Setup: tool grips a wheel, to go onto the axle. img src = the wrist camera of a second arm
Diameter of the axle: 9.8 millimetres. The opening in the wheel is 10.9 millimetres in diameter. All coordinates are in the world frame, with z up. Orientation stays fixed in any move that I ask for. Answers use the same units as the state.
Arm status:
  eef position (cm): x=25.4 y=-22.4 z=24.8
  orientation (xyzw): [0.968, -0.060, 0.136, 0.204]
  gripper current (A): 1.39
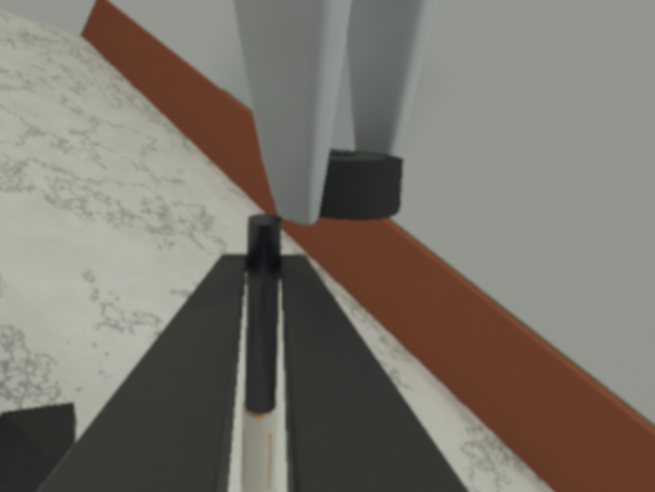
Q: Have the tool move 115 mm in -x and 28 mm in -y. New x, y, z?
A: x=13.9 y=-25.2 z=24.8
